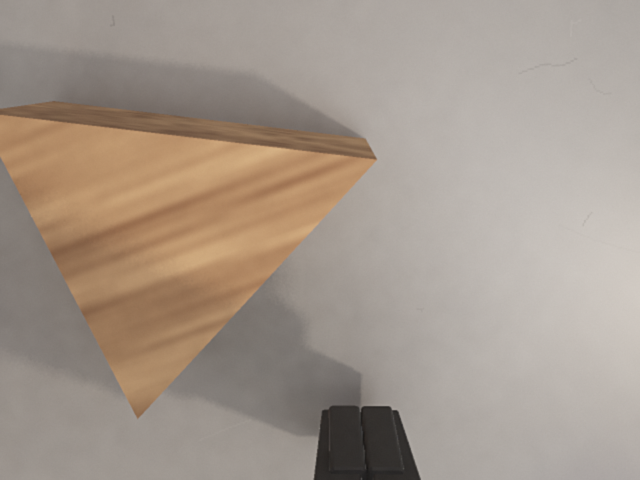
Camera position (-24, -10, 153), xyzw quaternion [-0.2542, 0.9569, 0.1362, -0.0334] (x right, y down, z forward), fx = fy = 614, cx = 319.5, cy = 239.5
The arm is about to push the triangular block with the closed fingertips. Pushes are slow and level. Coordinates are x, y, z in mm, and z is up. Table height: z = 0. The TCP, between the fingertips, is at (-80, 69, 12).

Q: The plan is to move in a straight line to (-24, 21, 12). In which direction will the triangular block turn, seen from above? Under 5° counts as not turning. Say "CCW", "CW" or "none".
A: CCW
